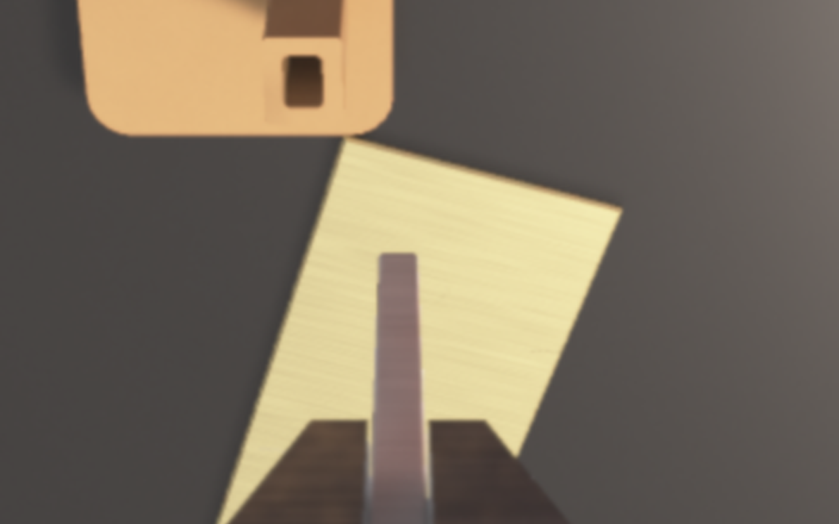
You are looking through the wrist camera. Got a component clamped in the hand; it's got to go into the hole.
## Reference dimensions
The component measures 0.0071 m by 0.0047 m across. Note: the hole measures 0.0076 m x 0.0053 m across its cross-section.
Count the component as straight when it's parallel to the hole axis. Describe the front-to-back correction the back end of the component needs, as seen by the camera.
Leaning away from the camera
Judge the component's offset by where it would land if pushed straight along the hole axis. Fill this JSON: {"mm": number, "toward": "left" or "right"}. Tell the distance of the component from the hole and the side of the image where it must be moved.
{"mm": 12.7, "toward": "left"}
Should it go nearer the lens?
Yes
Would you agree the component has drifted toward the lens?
No
